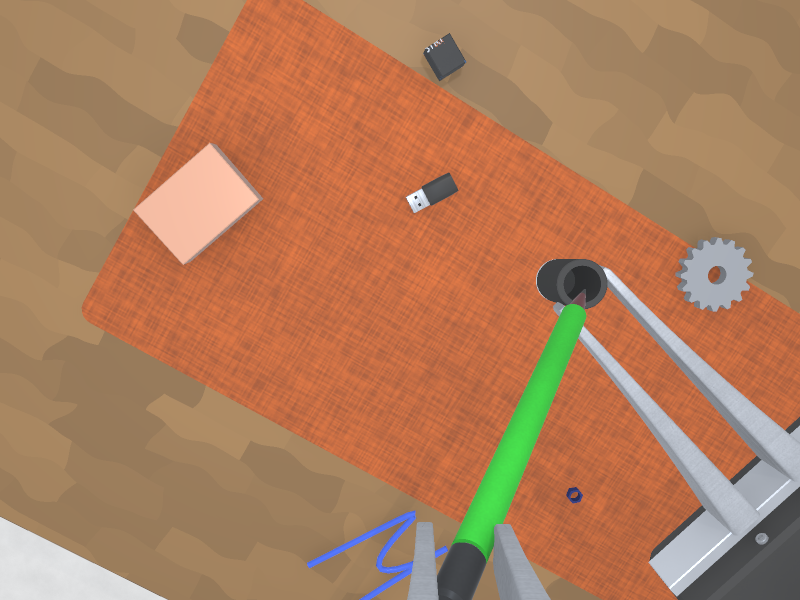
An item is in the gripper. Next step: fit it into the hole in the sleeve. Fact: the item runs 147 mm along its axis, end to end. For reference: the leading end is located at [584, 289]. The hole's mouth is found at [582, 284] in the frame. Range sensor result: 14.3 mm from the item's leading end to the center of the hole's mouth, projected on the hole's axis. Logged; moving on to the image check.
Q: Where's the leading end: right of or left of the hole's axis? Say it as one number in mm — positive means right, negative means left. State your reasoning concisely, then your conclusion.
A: Leading end at [584, 289], hole at [582, 284]
Gap along the axis ≈ 14.3 mm
Pushed straight in, it lands at [576, 288]
Its miss has a component of 6.1 px left
Scale that way ≈ 2.57 px/mm
Offset = 6.1 / 2.57 = 2.4 mm
=> -2.4

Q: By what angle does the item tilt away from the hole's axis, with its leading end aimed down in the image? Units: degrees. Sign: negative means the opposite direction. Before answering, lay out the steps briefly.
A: Leading end at [584, 289]
50 mm back along its center line: [554, 359]
If it were straight, that would be at [624, 297]
The difference has a component of 65.6 px down in the image
At about 3.24 px/mm, that's 65.6 / 3.24 = 20.2 mm
Its back end leans asin(20.2 / 50) = 24° that way, so its leading end points up in the image
=> -24

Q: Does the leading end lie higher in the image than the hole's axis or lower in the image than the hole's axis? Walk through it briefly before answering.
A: Leading end at [584, 289], hole at [582, 284]
Gap along the axis ≈ 14.3 mm
Pushed straight in, it lands at [576, 288]
Its miss has a component of 4.0 px down in the image
Scale that way ≈ 2.55 px/mm
Offset = 4.0 / 2.55 = 1.6 mm
=> Lower

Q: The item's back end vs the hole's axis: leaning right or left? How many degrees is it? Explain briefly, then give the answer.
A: Leading end at [584, 289]
50 mm back along its center line: [554, 359]
If it were straight, that would be at [624, 297]
The difference has a component of 62.9 px left
At about 3.27 px/mm, that's 62.9 / 3.27 = 19.2 mm
Its back end leans asin(19.2 / 50) = 23° that way, so its leading end points right
=> 23° left

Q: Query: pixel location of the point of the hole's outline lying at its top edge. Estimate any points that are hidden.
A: [582, 265]

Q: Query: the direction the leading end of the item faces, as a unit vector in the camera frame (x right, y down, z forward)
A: [0.40, -0.45, 0.79]

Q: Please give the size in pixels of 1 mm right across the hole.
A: 2.6

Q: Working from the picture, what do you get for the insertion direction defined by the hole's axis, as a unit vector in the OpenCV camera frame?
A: [0.02, -0.06, 1.00]

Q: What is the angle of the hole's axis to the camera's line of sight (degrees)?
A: 13

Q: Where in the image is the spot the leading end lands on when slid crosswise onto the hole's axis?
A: [591, 285]
